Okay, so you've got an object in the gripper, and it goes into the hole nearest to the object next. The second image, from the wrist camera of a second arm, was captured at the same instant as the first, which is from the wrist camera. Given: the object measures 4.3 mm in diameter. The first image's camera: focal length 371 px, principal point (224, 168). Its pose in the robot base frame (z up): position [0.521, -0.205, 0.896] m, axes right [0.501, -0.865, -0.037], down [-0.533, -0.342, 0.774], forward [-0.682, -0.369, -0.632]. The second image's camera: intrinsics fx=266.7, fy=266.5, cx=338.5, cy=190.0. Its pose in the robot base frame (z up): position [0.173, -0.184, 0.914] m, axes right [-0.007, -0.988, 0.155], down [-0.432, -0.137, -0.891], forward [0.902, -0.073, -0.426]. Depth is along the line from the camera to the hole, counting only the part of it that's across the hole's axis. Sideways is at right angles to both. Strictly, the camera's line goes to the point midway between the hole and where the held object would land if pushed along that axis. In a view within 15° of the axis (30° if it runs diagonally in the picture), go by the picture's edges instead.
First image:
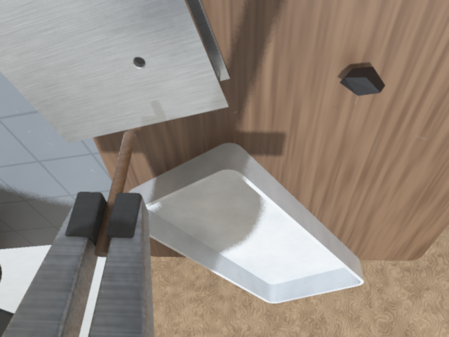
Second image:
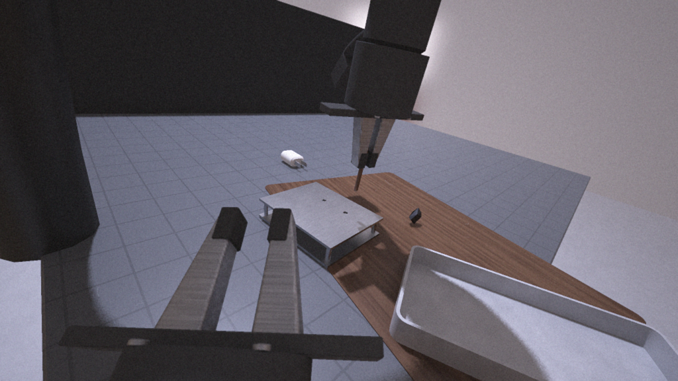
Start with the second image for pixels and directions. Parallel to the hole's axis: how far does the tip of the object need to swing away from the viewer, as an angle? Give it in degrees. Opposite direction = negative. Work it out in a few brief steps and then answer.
If it were straight, the object would be seen about 65° from end-on
It's seen about 62° from end-on
Its tail end leans 65 - 62 = 3° toward the viewer, so its tip points away from the viewer
Final answer: -3
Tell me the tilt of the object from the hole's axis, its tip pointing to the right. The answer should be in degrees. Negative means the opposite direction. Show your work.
Tip at (355, 191)
20 mm back along its center line: (360, 173)
If it were straight, that would be at (359, 173)
The difference has a component of 0.9 px to the right
At about 1.02 px/mm, that's 0.9 / 1.02 = 0.9 mm
Its tail end leans asin(0.9 / 20) = 3° that way, so its tip points to the left
Final answer: -3
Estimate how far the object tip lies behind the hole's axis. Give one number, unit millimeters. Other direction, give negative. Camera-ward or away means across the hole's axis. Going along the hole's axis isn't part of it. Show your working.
The second image: tip at (355, 191), hole at (345, 212)
The first image: tip at (130, 132), hole at (139, 62)
Let g be the gap along the axis, d the offset away from the second image's camera, and s the offset to the right in the second image
s ≈ 6.1 mm
In the second image it looks 23.2 mm out along the axis: 0.87 g + 0.49 d - 0.01 s = 23.2
In the first image it looks 24.7 mm out along the axis: 0.61 g - 0.77 d + 0.19 s = 24.7
Solving: g = 30.4 mm, d = -6.5 mm
Final answer: -6.5
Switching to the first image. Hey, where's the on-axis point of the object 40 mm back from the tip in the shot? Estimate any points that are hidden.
(107, 231)
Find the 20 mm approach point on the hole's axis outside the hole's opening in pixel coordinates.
(129, 95)
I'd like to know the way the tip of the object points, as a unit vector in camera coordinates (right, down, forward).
[0.03, -0.82, 0.58]
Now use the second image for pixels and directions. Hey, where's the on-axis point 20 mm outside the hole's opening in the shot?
(348, 196)
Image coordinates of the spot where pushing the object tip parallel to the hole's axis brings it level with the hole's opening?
(350, 216)
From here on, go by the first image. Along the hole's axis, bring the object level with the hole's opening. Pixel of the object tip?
(144, 80)
